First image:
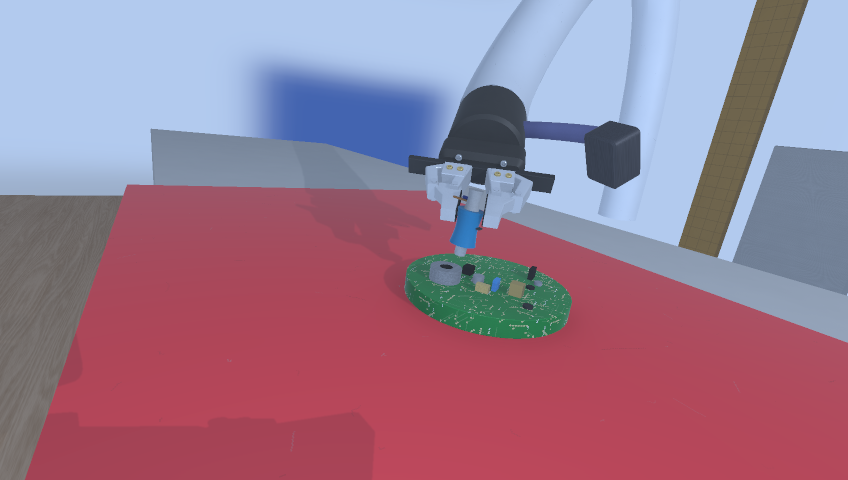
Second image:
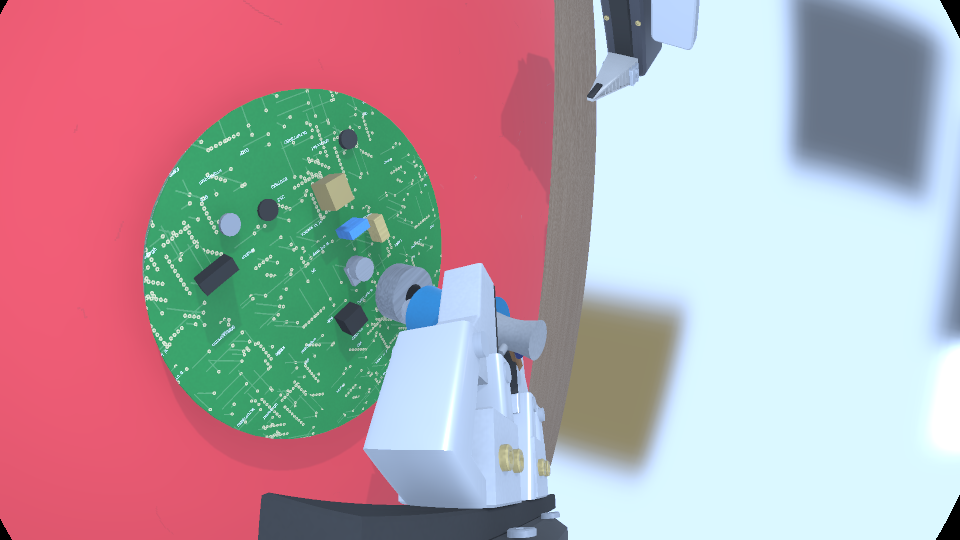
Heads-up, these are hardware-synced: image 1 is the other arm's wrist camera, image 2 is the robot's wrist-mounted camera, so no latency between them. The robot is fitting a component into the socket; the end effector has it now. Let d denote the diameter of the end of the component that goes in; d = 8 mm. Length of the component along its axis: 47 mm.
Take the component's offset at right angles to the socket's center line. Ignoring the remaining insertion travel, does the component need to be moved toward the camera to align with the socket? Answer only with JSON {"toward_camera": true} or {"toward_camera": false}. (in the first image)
{"toward_camera": true}

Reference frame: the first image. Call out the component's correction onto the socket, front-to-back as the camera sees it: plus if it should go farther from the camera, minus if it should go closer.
-8 mm

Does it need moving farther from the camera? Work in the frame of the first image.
No.

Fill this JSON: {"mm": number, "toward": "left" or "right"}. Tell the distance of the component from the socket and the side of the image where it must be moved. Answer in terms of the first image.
{"mm": 8, "toward": "left"}

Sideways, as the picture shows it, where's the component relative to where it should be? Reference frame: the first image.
Too far right

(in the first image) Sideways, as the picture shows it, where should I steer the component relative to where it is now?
Further left

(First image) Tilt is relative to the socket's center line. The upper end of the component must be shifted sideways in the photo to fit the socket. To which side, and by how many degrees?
Left, 6°

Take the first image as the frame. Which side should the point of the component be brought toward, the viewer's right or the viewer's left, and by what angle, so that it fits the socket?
The viewer's right, 6°
